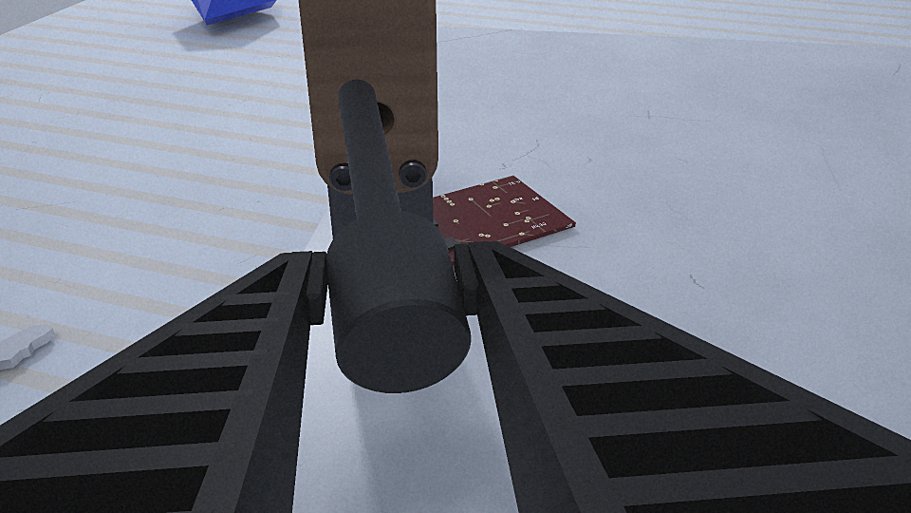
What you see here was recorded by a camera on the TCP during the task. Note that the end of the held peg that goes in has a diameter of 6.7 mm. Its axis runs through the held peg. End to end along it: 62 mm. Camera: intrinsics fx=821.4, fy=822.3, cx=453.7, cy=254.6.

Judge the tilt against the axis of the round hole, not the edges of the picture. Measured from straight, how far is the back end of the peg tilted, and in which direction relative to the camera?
8°, away from the camera
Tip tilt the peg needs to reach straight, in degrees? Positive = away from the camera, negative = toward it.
+8°
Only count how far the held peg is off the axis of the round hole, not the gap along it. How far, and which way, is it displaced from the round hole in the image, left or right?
3 mm left
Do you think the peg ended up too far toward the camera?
Yes
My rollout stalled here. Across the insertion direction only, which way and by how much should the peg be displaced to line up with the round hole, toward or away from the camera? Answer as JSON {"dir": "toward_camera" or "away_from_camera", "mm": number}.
{"dir": "away_from_camera", "mm": 10}
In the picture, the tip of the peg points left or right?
left
